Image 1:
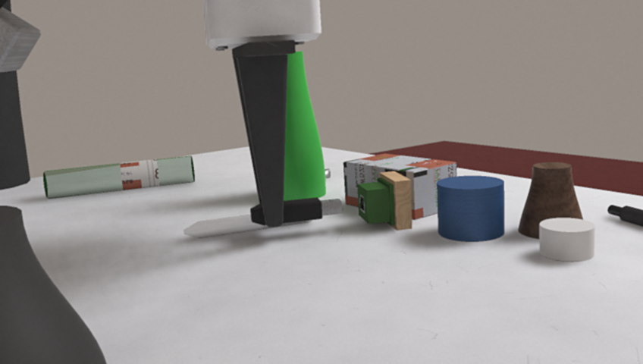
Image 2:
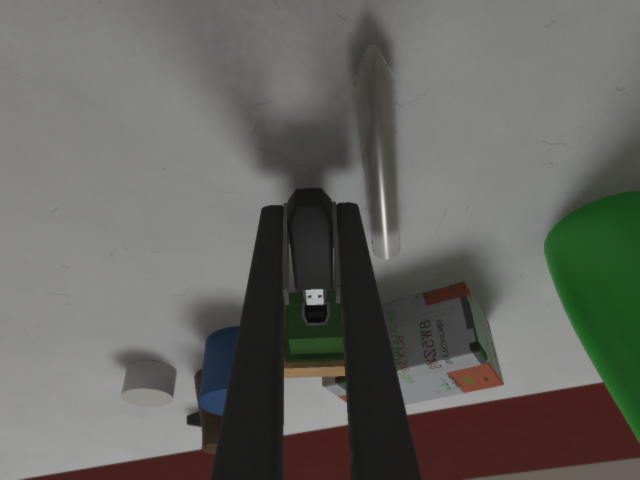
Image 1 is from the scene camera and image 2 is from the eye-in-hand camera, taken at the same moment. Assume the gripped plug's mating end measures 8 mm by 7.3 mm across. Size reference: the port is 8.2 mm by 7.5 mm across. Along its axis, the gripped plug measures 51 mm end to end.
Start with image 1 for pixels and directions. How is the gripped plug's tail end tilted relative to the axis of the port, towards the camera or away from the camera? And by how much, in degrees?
0°

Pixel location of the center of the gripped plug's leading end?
(340, 205)

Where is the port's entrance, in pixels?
(362, 203)

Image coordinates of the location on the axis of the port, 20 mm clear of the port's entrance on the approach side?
(328, 207)

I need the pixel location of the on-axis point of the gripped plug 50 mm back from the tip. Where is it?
(252, 215)

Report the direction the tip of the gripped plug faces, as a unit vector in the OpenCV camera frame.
[0.98, -0.10, 0.19]

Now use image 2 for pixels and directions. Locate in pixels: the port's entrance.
(315, 313)

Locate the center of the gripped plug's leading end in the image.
(315, 295)

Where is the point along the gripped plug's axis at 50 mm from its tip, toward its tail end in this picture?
(308, 199)

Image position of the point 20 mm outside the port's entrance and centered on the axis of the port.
(314, 284)

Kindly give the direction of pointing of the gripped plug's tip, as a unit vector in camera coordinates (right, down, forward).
[0.02, 0.60, 0.80]

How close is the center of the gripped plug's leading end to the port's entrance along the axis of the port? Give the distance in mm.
12.7 mm

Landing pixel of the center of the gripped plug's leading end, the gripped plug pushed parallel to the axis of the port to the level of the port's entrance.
(316, 313)

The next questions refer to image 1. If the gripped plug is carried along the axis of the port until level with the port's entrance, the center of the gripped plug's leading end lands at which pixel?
(362, 203)
